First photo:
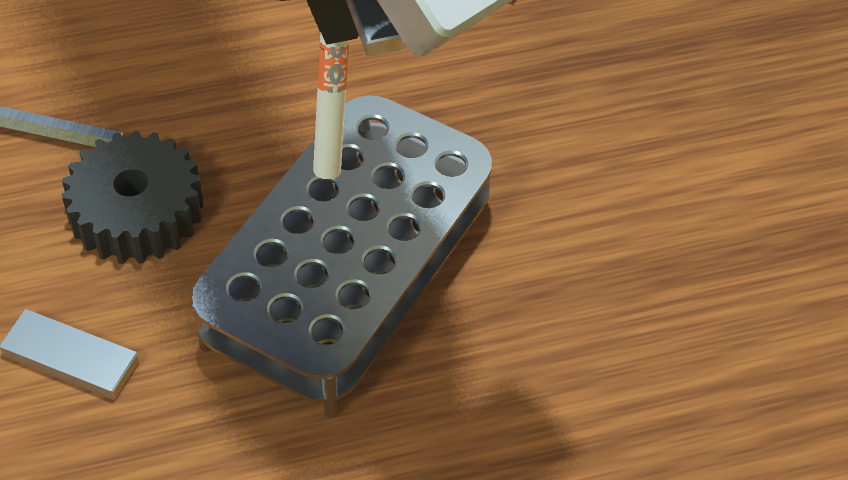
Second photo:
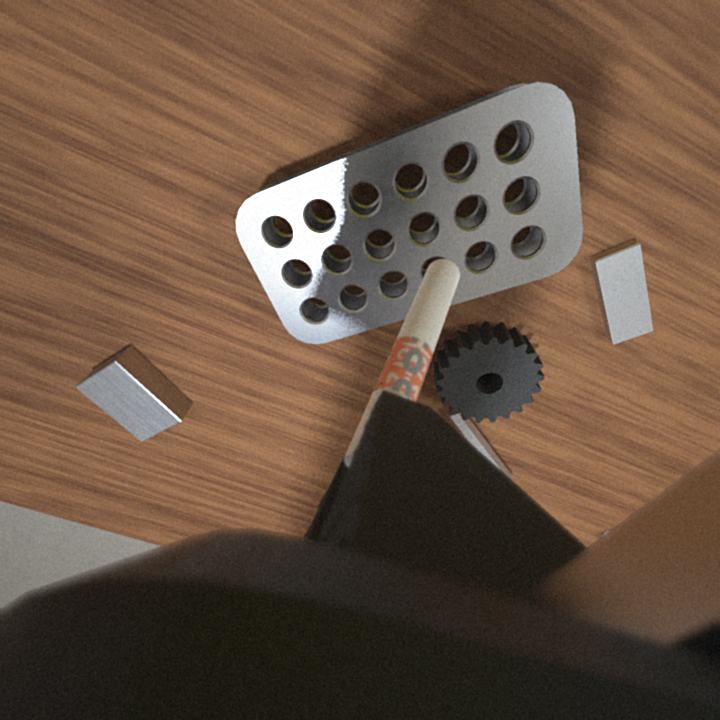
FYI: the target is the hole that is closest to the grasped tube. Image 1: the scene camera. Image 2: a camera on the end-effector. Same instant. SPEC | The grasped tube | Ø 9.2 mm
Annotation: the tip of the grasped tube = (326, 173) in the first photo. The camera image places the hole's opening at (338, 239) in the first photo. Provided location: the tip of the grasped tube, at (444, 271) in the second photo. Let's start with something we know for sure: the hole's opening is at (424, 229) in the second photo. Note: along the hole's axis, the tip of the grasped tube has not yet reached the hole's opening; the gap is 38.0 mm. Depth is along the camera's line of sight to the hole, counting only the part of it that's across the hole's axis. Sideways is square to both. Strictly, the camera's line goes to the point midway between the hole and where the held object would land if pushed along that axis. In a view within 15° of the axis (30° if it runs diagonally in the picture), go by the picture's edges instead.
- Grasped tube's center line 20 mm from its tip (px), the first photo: (330, 119)
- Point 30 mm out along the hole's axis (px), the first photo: (335, 187)
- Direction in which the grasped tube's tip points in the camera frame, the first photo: [-0.08, 0.87, 0.48]
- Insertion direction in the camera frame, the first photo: [-0.02, 0.60, 0.80]
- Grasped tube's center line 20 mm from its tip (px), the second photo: (425, 318)
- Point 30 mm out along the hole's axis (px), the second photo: (432, 257)
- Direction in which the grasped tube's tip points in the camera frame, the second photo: [0.36, -0.72, 0.59]
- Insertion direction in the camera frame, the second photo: [0.05, -0.55, 0.84]
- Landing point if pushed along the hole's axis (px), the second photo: (431, 233)
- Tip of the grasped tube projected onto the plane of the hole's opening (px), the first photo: (330, 241)
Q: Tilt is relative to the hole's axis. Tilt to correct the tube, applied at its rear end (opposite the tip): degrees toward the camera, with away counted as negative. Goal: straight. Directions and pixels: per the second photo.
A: 9°
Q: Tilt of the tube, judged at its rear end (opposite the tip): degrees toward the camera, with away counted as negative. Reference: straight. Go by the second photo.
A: -9°
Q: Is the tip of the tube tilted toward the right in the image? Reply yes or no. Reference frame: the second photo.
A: yes
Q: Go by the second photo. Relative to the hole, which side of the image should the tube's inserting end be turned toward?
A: Left
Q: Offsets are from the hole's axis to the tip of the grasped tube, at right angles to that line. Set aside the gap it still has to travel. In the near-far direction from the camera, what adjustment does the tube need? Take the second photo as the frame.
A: Move it nearer the camera.
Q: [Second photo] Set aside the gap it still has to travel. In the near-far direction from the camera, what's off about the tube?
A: It's too far from the camera.
